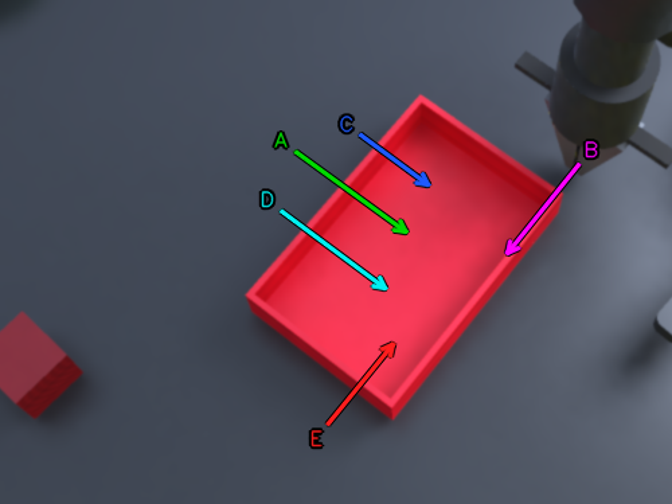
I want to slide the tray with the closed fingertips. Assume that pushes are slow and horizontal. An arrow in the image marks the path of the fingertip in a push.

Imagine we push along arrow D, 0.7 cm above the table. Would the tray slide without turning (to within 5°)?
No.
